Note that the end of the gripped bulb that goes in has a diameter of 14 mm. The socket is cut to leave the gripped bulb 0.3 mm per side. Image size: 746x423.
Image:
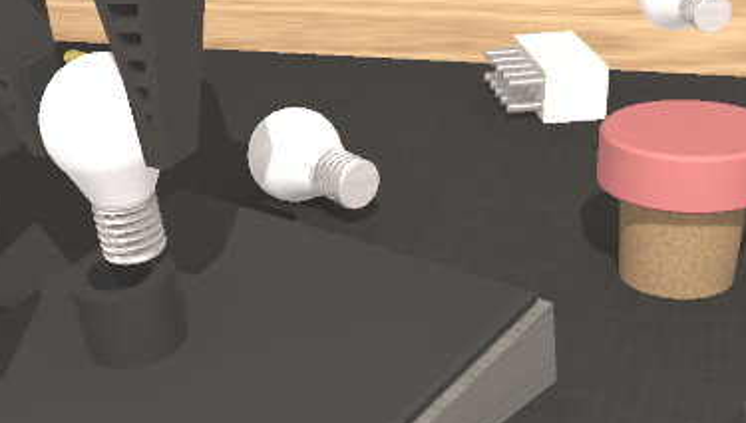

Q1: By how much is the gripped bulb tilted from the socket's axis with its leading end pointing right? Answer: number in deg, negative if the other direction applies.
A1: -1
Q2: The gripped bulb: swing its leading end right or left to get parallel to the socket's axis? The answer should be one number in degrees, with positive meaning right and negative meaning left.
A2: 1
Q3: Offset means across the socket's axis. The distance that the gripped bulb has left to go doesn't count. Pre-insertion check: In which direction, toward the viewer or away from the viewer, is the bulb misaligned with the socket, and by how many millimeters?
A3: Away from the viewer, 2.8 mm
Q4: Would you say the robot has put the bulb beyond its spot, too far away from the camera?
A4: Yes
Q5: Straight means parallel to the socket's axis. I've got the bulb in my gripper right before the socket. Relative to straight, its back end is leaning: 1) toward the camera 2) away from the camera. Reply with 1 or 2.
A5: 2
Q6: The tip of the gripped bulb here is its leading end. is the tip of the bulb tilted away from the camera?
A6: no
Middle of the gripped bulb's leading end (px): (134, 249)
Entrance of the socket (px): (120, 271)
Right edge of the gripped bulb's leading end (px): (165, 241)
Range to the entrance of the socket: 29.6 cm
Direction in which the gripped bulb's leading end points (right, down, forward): [0.18, 0.84, 0.51]
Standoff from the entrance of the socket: 2.8 mm
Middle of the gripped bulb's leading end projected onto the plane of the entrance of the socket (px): (137, 259)
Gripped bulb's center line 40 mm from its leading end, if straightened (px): (93, 77)
